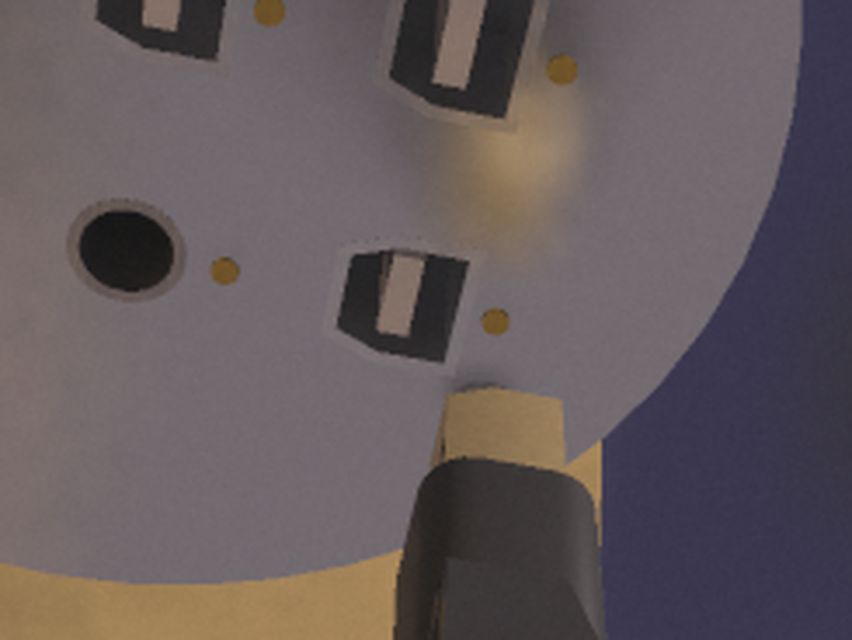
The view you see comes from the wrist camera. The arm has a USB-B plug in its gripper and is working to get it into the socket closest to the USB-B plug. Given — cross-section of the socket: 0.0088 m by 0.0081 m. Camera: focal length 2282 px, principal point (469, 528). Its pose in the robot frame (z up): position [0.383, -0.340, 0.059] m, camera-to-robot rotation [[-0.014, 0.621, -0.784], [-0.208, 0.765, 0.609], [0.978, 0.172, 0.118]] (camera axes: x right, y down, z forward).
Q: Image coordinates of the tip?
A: (492, 439)
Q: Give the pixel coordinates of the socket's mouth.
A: (400, 302)
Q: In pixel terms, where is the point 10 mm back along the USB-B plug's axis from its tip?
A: (494, 527)
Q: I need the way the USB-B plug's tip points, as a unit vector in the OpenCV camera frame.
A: [0.00, -0.57, 0.82]
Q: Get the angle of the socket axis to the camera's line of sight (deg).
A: 33°
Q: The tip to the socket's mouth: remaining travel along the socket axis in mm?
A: 14.5 mm
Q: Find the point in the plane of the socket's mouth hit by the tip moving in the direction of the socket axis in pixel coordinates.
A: (493, 317)
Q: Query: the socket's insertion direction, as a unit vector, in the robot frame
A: [-1.00, 0.00, 0.00]
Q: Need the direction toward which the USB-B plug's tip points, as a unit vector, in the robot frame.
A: [-1.00, 0.06, 0.00]
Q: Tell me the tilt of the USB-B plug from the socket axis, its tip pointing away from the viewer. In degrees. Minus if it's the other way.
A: 3
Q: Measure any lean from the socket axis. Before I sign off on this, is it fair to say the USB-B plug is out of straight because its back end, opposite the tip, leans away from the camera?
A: No
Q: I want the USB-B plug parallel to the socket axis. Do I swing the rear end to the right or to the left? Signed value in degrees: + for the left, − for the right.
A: 1
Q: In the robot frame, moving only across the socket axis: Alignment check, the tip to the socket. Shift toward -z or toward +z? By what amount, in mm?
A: -z, 6.6 mm
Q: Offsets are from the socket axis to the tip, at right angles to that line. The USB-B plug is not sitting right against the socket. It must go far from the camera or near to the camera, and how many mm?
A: Near to the camera, by 0.9 mm.
